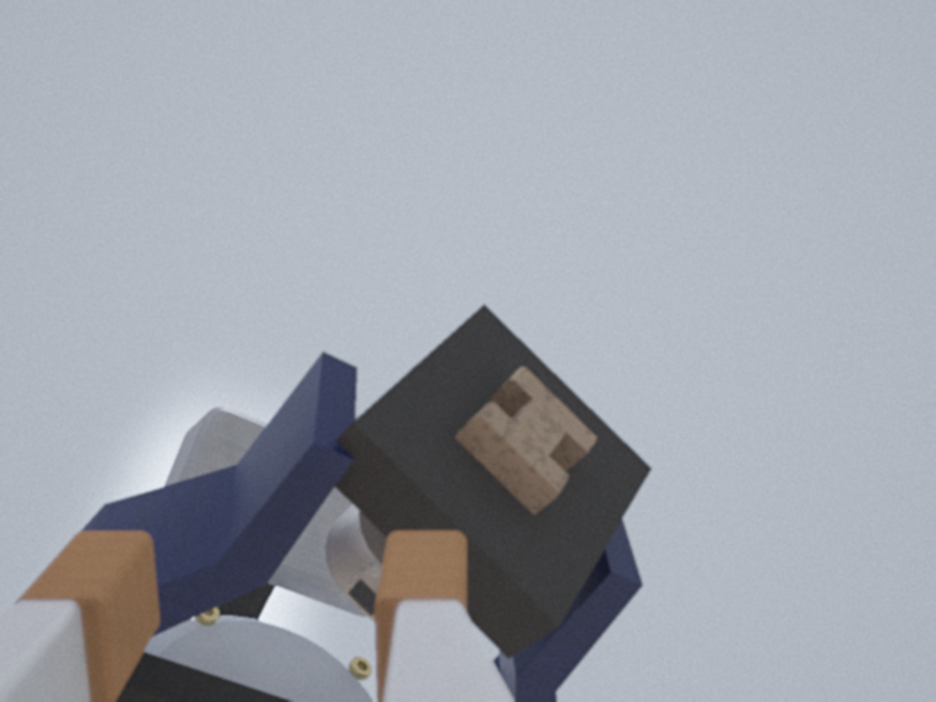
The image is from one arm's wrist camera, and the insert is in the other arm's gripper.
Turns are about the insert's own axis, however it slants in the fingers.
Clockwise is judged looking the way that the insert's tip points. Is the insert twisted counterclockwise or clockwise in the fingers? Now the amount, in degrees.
27° counterclockwise
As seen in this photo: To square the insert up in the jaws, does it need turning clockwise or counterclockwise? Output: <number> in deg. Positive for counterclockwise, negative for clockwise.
27
